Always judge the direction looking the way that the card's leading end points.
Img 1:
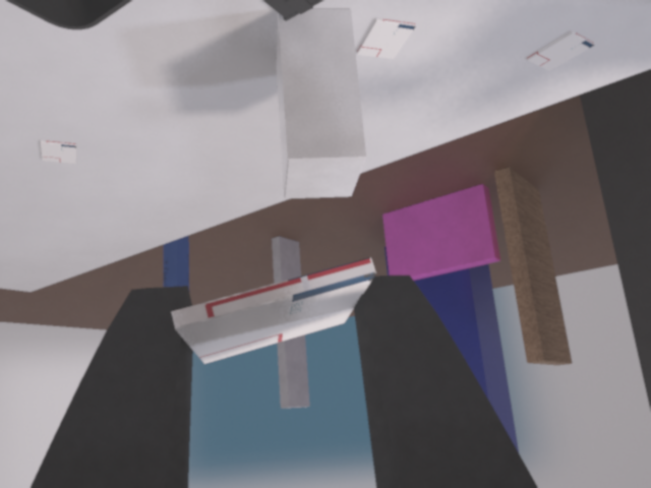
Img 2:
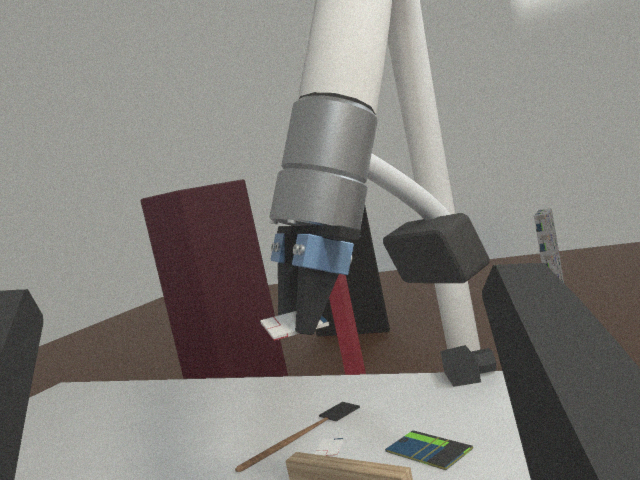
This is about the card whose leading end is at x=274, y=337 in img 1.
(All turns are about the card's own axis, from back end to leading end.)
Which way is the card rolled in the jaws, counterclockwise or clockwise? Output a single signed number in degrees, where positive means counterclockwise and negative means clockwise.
+13.0
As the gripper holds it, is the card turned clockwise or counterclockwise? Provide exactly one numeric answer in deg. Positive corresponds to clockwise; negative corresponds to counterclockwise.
-13.0
